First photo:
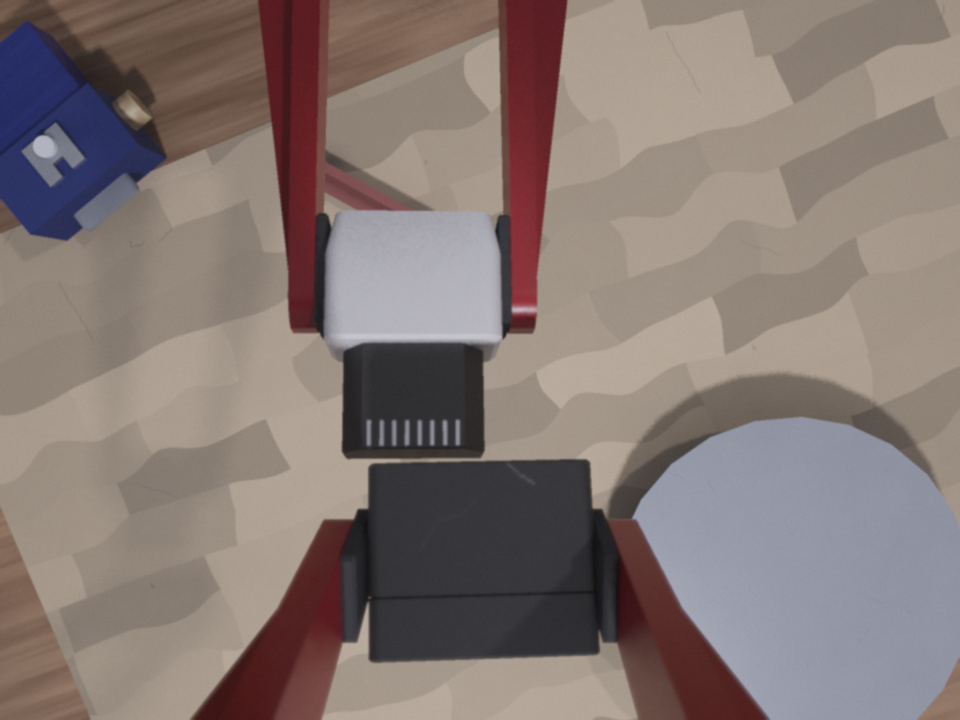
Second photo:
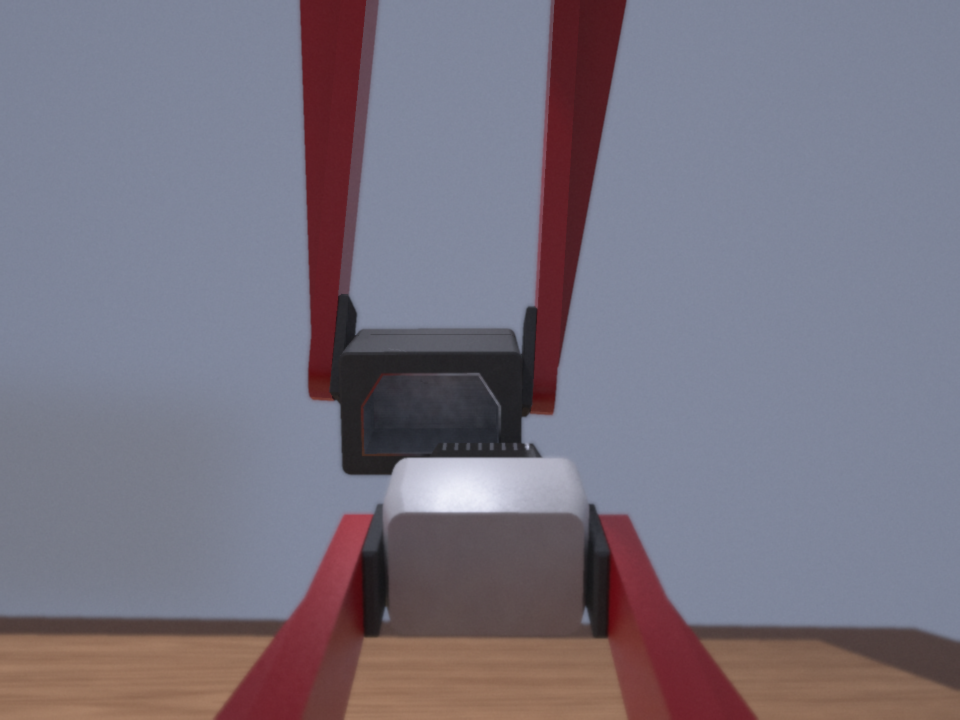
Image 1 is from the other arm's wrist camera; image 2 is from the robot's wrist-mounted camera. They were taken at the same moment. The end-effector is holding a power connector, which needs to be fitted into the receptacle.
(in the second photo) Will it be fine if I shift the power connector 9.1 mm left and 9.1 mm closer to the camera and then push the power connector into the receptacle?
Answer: Yes. It's already straight, so go ahead.
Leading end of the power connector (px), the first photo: [413, 454]
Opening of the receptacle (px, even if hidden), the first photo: [476, 468]
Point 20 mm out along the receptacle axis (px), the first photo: [472, 325]
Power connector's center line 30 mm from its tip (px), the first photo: [413, 258]
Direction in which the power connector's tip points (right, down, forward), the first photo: [0.01, 0.98, -0.22]
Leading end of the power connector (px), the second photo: [485, 480]
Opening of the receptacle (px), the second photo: [431, 414]
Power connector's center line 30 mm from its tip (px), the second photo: [485, 558]
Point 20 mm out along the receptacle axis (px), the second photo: [424, 451]
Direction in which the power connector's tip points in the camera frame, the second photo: [0.01, -0.20, 0.98]
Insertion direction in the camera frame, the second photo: [-0.01, -0.19, 0.98]
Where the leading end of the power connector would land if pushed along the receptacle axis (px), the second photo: [485, 474]
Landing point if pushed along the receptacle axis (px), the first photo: [413, 475]
